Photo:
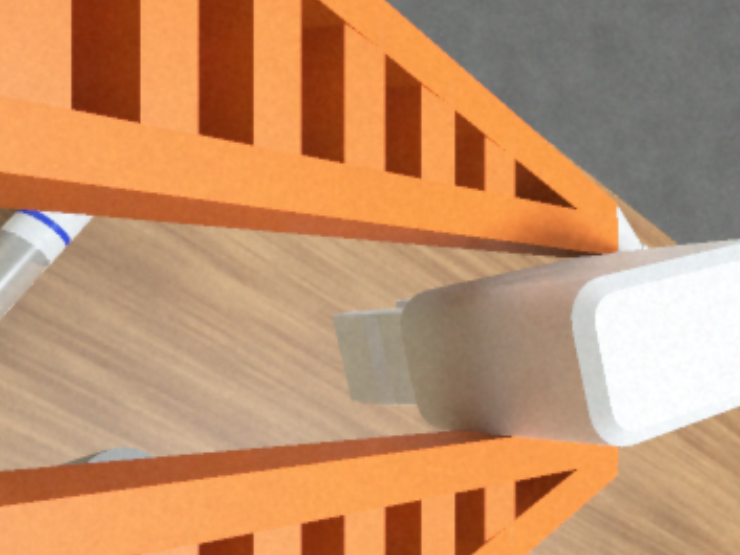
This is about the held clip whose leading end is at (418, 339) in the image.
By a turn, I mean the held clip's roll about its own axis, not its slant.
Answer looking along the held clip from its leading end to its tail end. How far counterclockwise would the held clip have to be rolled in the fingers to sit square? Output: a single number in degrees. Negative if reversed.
13
